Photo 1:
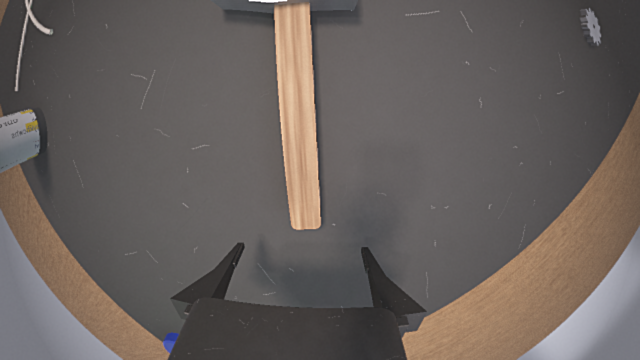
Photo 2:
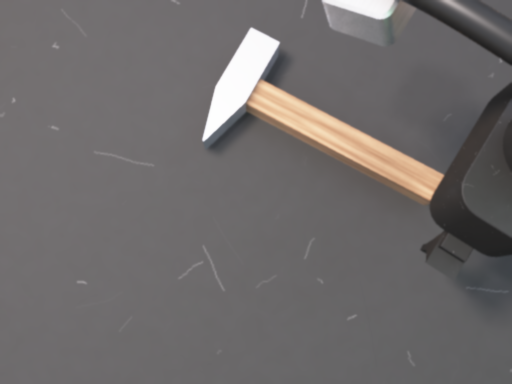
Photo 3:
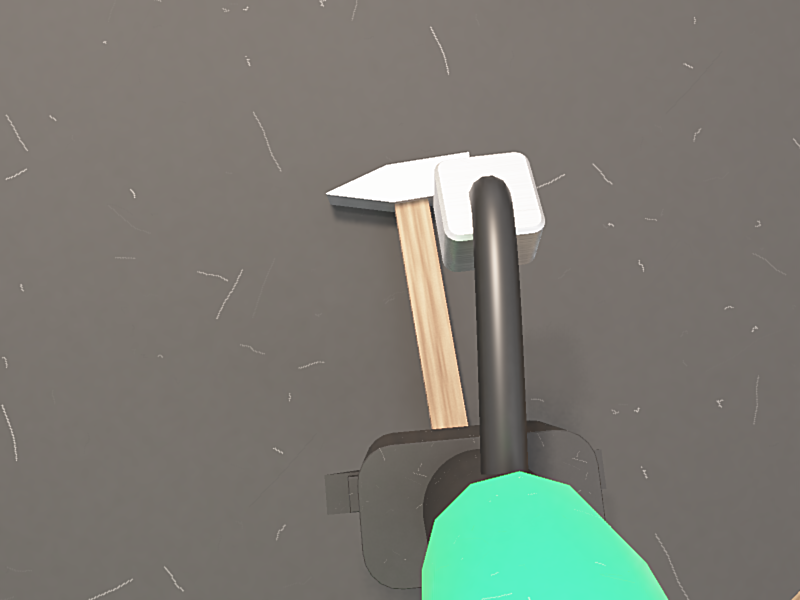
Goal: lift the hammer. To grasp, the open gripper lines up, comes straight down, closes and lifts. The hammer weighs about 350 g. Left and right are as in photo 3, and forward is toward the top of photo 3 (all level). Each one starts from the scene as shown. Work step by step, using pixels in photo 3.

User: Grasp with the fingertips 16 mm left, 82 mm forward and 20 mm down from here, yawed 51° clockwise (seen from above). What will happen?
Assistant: Open fingertips: [377, 276] and [470, 371]
Their height above the table: 12 mm
Way in: clear.
The fingers overlap it by 6 mm from their tips.
Width at the pads: 39 mm
Once gripped, the pads press on it about 30° from head-on.
Weight: about 350 g
Center of mass: [414, 198], 88 mm horizontally from the middle of where it's gripped
That's more twist than the pads can resist.
Answer: It swings in the fingers, since they grip too far from its center of mass.

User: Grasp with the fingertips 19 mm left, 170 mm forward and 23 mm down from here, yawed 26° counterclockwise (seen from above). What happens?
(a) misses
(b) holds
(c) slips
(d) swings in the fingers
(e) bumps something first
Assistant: Open fingertips: [362, 221] and [471, 157]
Their height above the table: 9 mm
Way in: clear.
The fingers overlap it by 15 mm from their tips.
Width at the pads: 63 mm
Once gripped, the pads press on it about 15° from head-on.
Weight: about 350 g
Center of mass: [414, 198], 11 mm horizontally from the middle of where it's gripped
The pads can hold that.
Answer: b
